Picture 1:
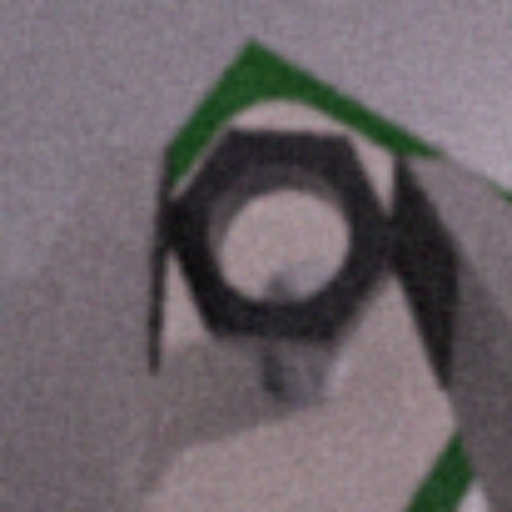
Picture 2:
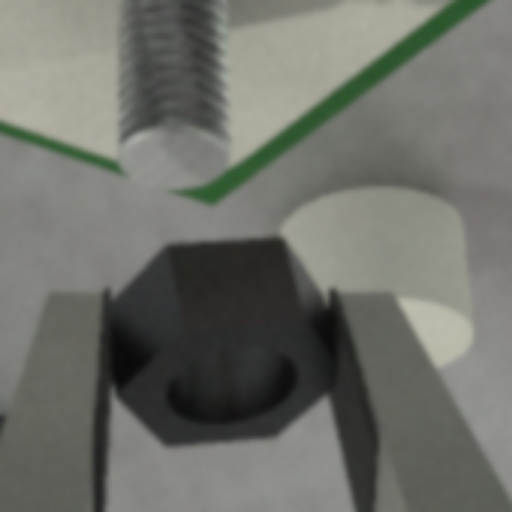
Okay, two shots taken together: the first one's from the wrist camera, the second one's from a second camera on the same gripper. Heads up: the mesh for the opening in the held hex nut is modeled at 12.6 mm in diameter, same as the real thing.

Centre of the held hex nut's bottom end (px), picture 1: (287, 254)
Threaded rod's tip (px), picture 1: (311, 309)
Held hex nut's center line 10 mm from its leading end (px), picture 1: (277, 232)
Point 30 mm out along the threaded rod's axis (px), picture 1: (342, 197)
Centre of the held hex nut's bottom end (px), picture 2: (213, 301)
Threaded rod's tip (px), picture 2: (174, 161)
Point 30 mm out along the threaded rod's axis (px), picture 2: (174, 435)
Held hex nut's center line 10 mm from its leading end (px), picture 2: (232, 385)
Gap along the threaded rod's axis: 16.0 mm
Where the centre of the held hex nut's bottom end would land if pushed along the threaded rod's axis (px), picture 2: (211, 161)
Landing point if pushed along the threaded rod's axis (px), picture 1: (275, 308)
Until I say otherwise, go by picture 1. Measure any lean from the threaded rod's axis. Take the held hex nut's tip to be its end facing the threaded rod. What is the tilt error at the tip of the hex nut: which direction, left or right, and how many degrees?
Right, 6.5°
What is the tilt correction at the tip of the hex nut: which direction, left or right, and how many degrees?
Left, 6.5°
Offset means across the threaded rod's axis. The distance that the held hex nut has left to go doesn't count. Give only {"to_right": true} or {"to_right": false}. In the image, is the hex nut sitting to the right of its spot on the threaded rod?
{"to_right": false}
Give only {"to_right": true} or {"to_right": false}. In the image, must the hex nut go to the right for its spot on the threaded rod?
{"to_right": true}
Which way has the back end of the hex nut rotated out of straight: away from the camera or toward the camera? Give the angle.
Toward the camera, 11.8°
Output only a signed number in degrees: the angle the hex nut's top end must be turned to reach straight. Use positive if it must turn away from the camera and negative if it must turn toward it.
11.8
